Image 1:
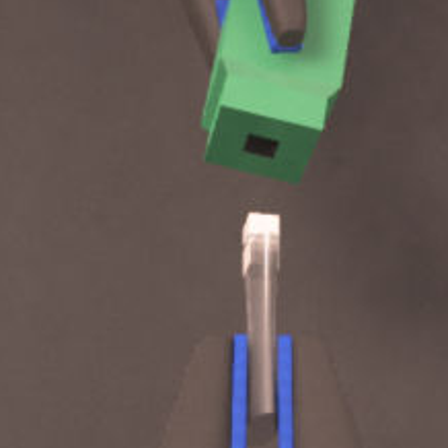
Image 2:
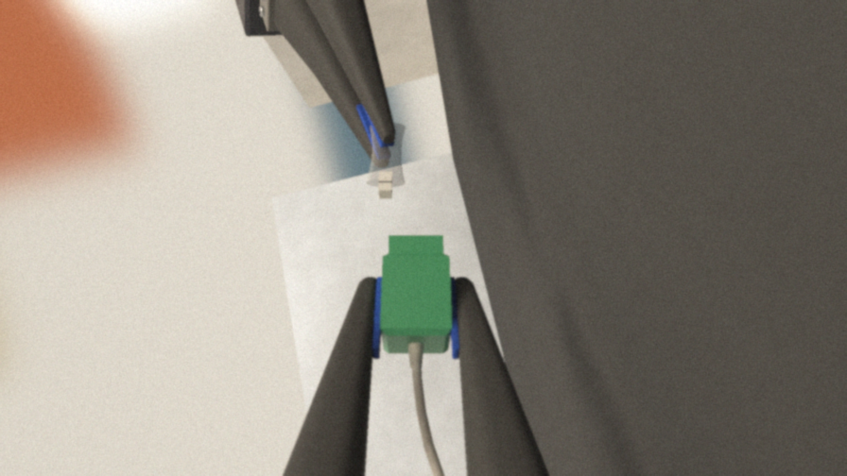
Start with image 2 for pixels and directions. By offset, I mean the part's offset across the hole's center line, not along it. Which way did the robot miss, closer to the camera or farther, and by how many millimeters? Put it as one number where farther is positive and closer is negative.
+1.2 mm

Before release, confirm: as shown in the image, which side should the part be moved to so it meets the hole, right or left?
Right

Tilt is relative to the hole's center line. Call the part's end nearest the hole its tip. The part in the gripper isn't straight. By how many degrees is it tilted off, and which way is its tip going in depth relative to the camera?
8.9°, tip toward the camera

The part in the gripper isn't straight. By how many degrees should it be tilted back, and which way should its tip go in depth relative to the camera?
8.9°, tip away from the camera

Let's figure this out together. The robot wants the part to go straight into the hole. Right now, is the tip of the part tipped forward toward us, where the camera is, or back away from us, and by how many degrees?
Forward toward us, 8.9 degrees.
